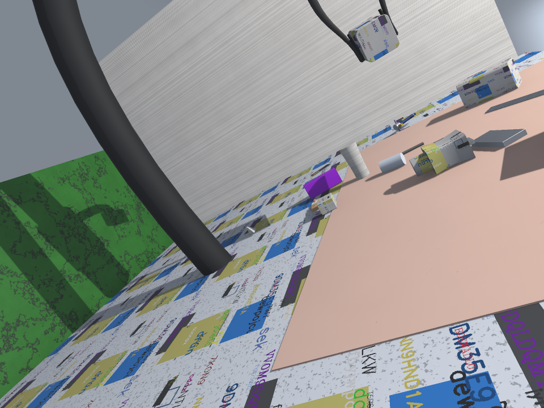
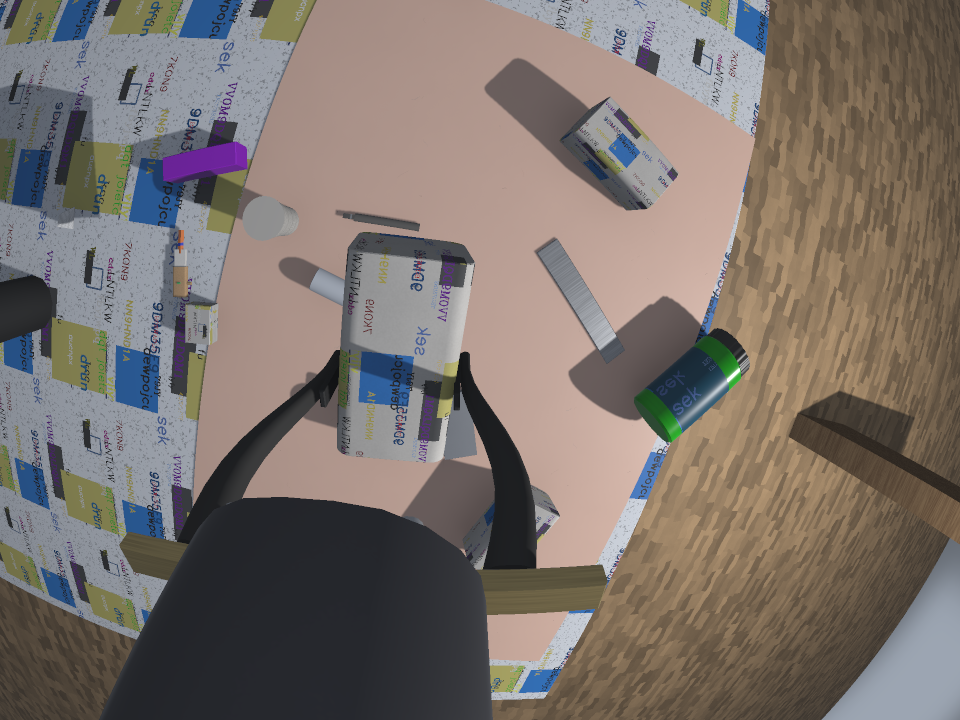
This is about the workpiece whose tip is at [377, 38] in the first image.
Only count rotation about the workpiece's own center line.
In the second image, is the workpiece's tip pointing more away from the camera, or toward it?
away

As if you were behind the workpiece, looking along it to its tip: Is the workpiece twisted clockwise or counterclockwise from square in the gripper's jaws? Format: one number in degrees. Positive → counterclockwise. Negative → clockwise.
6
